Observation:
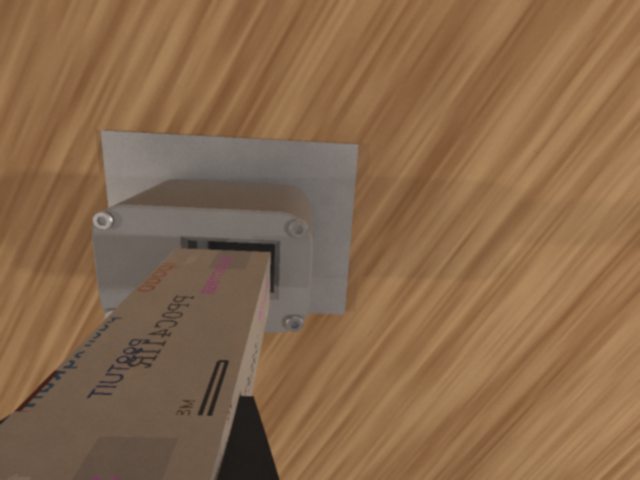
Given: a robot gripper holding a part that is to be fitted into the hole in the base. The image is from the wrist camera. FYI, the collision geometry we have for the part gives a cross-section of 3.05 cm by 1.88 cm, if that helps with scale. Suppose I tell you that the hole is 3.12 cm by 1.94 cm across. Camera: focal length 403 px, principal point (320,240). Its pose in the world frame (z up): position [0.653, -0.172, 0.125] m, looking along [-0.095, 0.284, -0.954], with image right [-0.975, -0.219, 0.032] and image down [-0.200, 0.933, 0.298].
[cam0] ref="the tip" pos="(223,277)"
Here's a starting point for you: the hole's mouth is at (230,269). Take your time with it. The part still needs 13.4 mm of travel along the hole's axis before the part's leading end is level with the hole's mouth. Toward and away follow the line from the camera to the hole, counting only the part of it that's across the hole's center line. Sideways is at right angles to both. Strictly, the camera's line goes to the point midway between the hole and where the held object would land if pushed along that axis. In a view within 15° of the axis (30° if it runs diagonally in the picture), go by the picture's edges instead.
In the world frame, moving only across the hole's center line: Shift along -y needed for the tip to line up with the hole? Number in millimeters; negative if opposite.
-2
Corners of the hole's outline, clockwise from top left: (186,241), (274,245), (273,295), (188,291)

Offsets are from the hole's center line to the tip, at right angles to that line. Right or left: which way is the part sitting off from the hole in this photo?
left

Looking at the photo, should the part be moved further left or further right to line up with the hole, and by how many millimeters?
Further right, 1 mm

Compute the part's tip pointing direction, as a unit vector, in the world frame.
[0.00, 0.00, -1.00]
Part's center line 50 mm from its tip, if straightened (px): (177,368)

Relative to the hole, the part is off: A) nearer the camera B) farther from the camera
A

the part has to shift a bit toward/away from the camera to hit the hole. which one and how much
away, 2 mm

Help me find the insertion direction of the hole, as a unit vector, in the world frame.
[0.00, 0.00, -1.00]
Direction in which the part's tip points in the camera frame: [-0.03, -0.30, 0.95]
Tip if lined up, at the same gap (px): (223,283)

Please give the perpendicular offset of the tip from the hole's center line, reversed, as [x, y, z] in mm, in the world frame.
[-0.4, 2.4, 0.0]
